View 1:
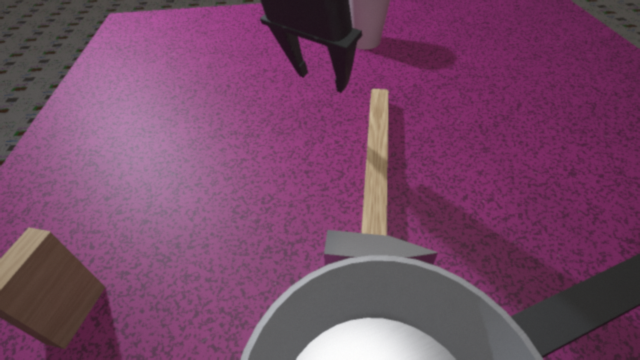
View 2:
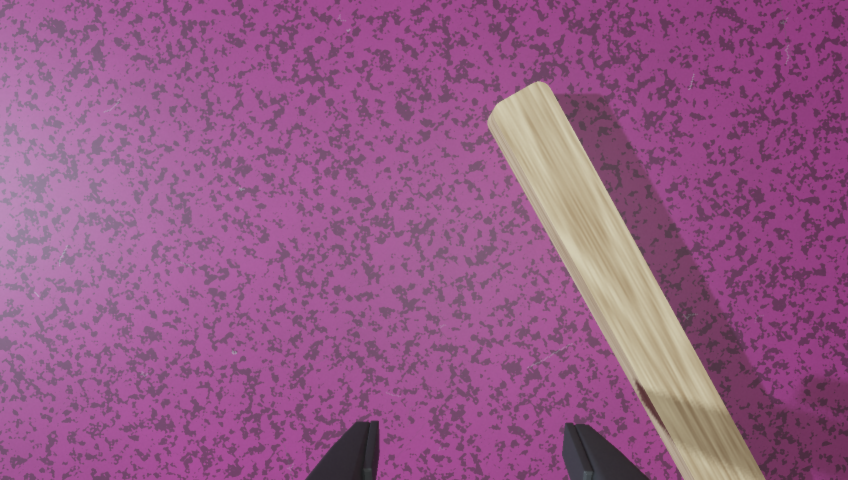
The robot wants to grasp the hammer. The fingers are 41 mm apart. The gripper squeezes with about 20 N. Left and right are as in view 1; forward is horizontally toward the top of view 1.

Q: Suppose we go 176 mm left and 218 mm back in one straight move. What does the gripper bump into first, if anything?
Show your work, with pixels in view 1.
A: Path of the gripper's tip: [322, 82] to [20, 298]
Height above the table: 65 mm to 65 mm
After 240 mm, a finger hits the tall block at [50, 231].
Answer: The tall block
